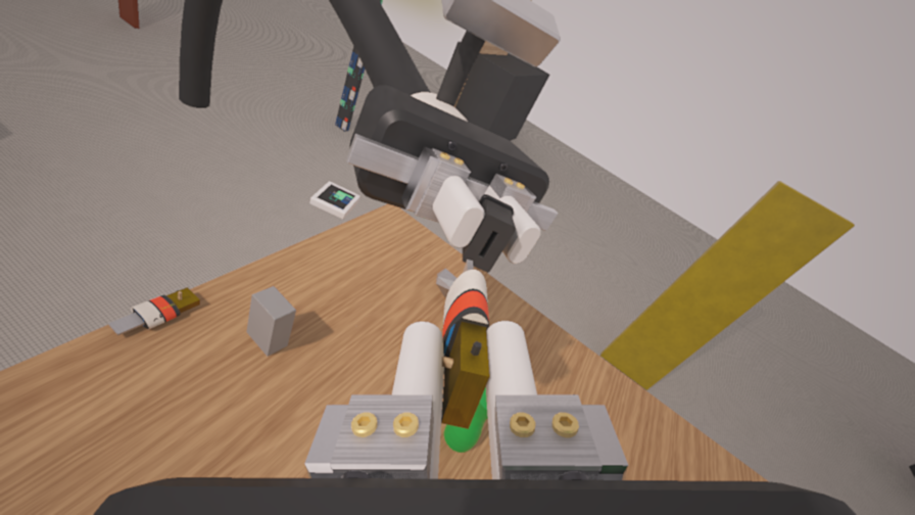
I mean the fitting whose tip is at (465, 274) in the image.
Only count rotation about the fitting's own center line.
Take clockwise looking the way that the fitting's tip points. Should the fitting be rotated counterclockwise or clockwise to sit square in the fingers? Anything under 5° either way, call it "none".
Counterclockwise
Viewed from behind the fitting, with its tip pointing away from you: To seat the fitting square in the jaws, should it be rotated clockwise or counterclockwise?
Counterclockwise
